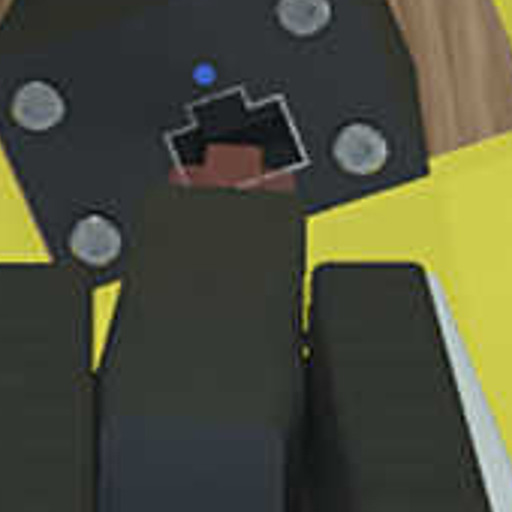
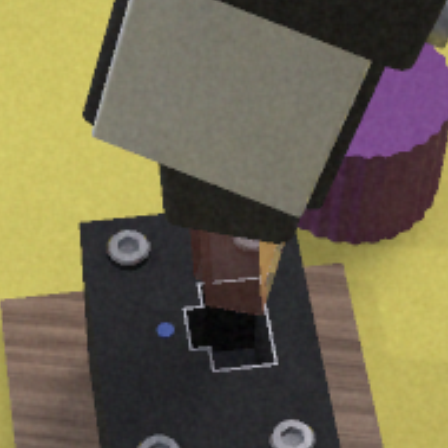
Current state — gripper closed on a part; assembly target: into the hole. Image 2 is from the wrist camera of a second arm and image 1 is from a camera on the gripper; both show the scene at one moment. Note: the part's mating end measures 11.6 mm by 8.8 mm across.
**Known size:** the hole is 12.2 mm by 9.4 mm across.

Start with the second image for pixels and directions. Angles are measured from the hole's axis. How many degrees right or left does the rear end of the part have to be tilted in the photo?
4° right.

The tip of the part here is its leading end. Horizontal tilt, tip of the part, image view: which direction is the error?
Right

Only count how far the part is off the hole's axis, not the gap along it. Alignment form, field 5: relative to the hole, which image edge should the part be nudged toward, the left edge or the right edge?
Left edge

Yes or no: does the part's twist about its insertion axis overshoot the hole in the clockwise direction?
Yes

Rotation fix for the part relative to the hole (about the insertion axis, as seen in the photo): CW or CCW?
CCW
